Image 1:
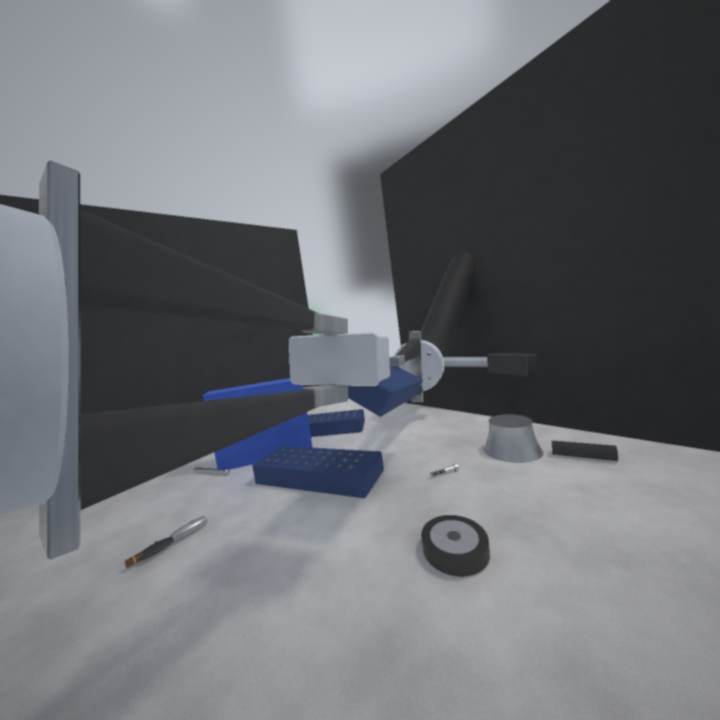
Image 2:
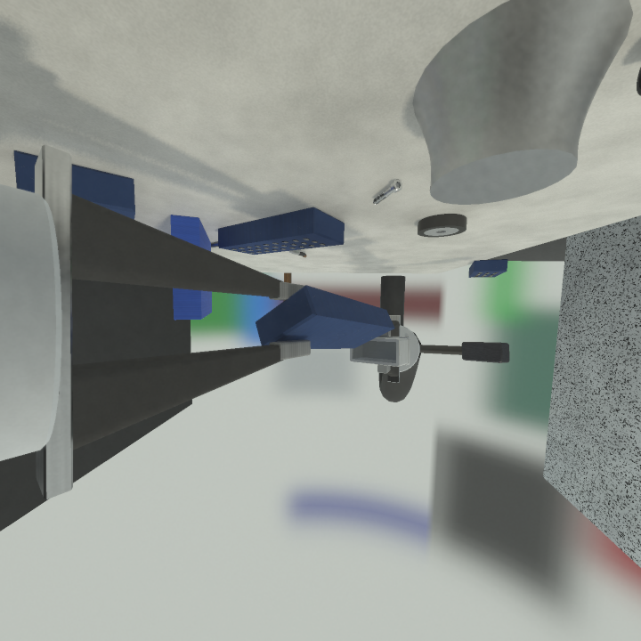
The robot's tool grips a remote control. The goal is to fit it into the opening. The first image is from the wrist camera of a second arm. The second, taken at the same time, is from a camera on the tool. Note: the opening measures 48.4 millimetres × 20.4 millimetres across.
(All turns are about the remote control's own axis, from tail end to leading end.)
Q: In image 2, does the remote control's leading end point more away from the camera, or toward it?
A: Away
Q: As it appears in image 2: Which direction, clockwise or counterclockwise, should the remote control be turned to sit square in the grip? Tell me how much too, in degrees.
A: Clockwise, 27°
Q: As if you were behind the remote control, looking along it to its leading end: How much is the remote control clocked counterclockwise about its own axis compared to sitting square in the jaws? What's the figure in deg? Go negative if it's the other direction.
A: 27
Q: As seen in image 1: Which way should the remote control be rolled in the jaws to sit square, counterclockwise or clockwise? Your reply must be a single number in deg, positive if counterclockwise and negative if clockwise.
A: 27
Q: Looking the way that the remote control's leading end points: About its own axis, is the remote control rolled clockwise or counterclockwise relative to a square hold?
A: Counterclockwise
